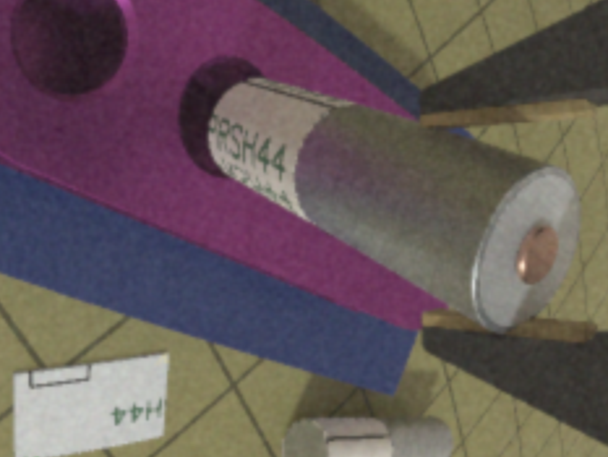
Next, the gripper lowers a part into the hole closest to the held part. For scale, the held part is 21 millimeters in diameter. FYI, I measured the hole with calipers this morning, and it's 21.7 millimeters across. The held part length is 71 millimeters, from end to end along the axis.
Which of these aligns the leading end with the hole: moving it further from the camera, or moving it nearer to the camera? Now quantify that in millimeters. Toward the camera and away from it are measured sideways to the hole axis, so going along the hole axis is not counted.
Nearer, 5 mm

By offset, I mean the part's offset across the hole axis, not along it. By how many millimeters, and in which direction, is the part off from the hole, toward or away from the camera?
5 mm away from the camera
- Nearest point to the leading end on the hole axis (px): x=236, y=117
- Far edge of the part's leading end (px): x=298, y=133
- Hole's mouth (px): x=229, y=117
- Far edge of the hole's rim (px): x=271, y=119
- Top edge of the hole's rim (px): x=231, y=63
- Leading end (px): x=255, y=130
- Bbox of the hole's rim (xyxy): [184, 63, 271, 171]
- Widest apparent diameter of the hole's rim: 108 px
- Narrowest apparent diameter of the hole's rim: 87 px

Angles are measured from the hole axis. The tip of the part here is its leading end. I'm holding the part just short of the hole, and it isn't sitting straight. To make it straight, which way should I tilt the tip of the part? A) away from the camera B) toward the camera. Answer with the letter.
B

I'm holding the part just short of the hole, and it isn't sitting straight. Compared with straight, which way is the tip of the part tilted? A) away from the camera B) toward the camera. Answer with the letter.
A
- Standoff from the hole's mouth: 2 mm
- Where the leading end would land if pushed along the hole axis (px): x=248, y=129
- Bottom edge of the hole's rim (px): x=227, y=171
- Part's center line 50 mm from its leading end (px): x=425, y=203
